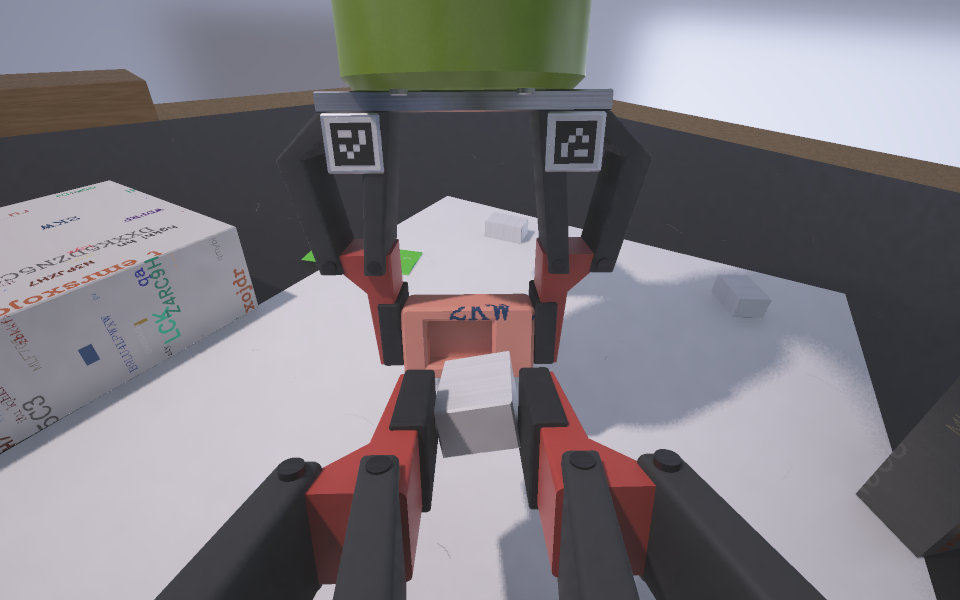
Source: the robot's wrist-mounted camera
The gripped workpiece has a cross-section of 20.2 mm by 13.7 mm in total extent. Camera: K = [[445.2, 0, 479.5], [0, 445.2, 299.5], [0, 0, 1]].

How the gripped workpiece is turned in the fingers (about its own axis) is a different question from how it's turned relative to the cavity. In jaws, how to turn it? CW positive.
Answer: +10°

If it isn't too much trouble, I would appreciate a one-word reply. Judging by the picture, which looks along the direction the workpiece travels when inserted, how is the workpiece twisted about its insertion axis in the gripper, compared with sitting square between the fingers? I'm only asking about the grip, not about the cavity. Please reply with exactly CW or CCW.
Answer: CCW

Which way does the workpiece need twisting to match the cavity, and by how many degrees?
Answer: Clockwise, 10°

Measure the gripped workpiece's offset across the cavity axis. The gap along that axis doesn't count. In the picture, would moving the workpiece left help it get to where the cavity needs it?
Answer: Yes

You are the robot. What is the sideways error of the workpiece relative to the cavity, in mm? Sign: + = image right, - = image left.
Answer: +7.5 mm

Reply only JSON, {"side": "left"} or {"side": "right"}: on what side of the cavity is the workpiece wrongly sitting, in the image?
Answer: {"side": "right"}

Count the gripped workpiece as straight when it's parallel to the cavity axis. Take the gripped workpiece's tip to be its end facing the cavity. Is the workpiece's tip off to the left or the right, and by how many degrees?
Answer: The right, 3°
